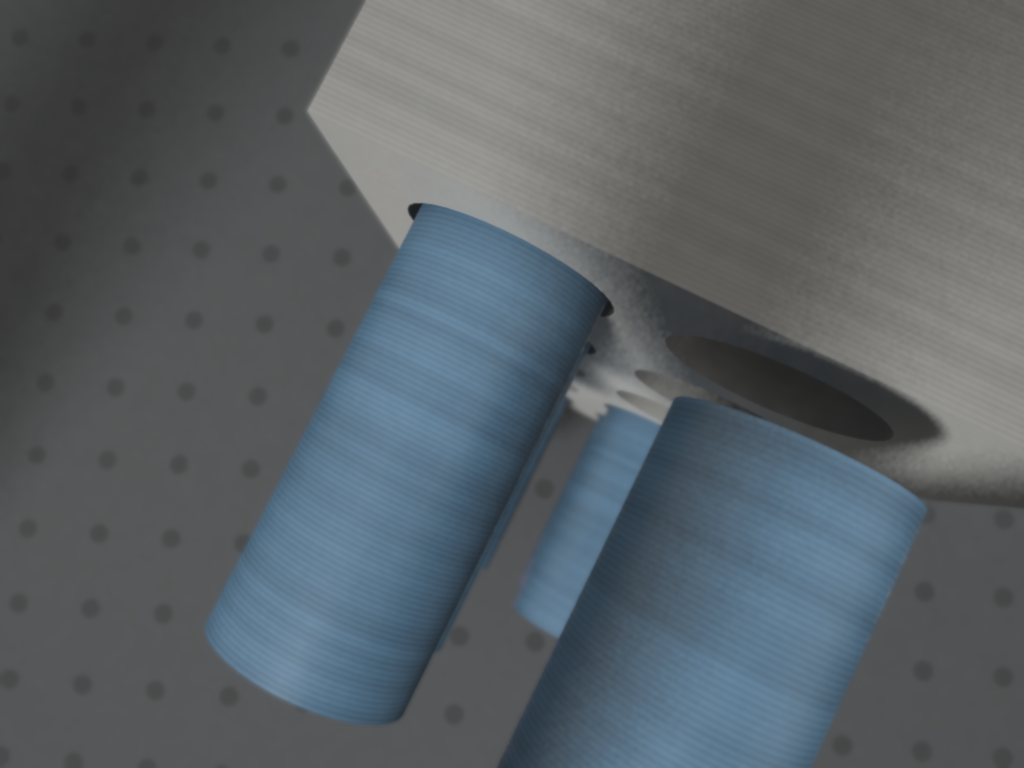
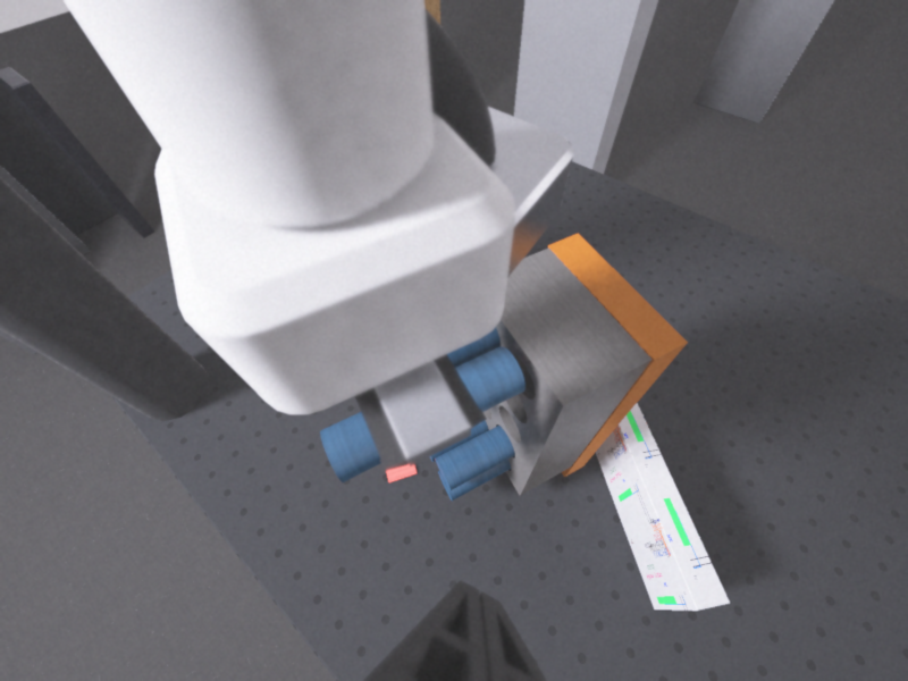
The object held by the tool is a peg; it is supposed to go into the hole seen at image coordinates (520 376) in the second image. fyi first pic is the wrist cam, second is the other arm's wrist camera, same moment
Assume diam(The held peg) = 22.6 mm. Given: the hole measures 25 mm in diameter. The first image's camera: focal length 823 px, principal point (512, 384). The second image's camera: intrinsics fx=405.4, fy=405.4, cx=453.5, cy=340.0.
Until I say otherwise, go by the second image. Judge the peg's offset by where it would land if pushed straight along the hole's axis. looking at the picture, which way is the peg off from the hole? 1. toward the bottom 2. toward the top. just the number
2
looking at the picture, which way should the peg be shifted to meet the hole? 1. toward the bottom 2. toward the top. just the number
1
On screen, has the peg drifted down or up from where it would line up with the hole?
Up
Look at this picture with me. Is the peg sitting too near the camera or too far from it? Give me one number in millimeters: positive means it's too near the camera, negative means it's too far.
+14.0 mm
